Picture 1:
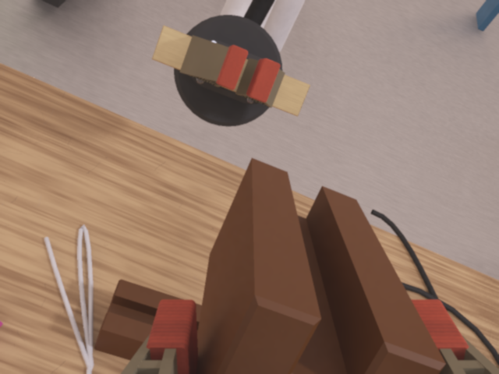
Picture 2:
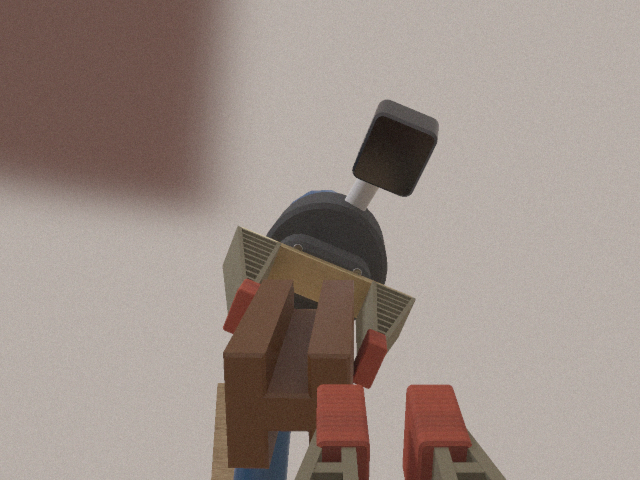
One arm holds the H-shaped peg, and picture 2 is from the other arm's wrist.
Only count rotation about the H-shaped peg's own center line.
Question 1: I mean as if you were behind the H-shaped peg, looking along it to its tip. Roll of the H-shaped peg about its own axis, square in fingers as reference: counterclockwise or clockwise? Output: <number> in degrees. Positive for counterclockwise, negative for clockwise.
-23

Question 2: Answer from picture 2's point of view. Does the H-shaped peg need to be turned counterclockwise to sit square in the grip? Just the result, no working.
No

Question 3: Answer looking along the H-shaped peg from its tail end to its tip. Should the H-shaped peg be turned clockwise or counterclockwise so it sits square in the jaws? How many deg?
23 deg counterclockwise

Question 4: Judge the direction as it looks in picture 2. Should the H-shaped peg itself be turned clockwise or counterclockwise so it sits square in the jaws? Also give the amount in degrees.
23 deg clockwise
